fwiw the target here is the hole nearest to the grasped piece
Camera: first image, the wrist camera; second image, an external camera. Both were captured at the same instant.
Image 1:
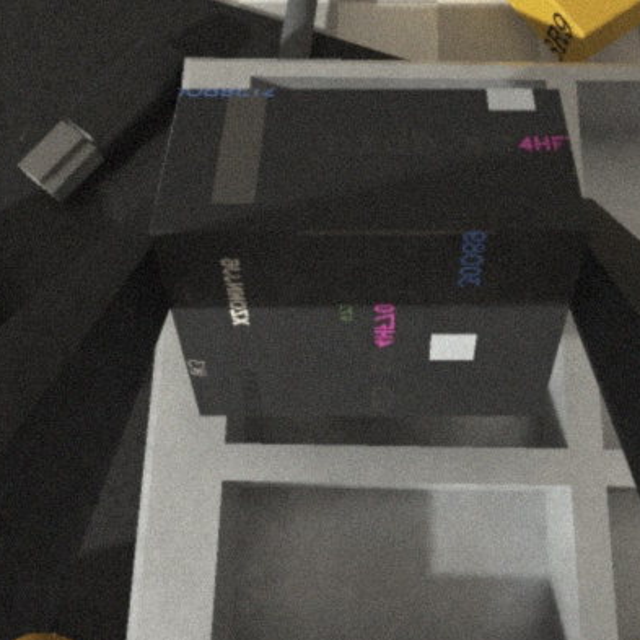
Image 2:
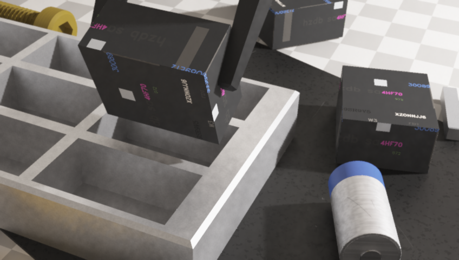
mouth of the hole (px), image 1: x=396, y=351
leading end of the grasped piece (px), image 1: x=370, y=345
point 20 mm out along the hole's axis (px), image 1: x=399, y=330
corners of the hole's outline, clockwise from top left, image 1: x=237, y=261, x=557, y=265, x=568, y=448, x=224, y=443
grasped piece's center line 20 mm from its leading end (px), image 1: x=369, y=277
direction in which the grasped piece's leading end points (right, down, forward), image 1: [0.00, 0.69, 0.73]
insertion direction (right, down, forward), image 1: [0.00, 0.36, 0.93]
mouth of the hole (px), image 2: x=163, y=129
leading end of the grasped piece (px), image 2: x=174, y=105
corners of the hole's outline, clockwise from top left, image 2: x=86, y=130, x=124, y=96, x=239, y=127, x=208, y=167
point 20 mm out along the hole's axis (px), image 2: x=162, y=93
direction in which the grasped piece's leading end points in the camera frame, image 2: [0.11, 0.57, 0.81]
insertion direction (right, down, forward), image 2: [-0.04, 0.82, 0.56]
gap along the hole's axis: 14.1 mm
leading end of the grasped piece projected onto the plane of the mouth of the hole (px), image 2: x=174, y=130
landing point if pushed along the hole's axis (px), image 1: x=370, y=359
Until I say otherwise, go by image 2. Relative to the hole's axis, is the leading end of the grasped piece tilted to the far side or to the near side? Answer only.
far side
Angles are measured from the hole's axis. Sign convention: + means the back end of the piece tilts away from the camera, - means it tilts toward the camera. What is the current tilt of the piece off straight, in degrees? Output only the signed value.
-20
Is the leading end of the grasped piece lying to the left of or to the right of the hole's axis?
right
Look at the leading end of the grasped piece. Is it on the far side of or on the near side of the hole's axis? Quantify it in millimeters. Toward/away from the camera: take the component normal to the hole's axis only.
1.1 mm to the near side
